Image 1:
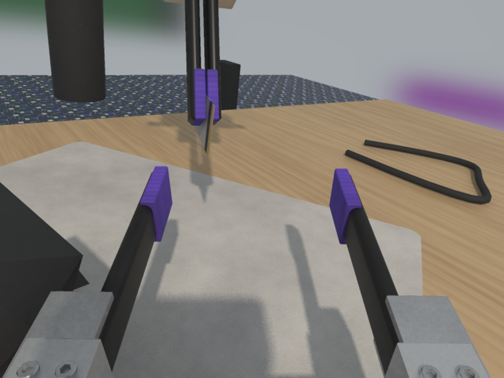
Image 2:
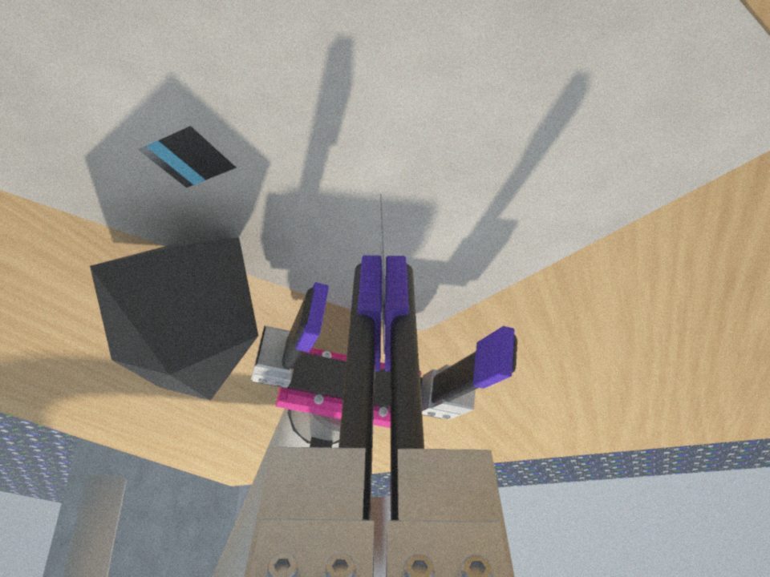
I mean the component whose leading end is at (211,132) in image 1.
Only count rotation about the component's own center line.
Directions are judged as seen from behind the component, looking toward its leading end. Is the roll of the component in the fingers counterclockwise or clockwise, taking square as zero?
counterclockwise
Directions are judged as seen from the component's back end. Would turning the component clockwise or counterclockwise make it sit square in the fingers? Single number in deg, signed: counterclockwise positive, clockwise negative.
-3
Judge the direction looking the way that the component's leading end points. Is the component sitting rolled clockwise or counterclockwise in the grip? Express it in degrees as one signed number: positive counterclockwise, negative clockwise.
3
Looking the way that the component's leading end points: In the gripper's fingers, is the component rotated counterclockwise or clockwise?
counterclockwise
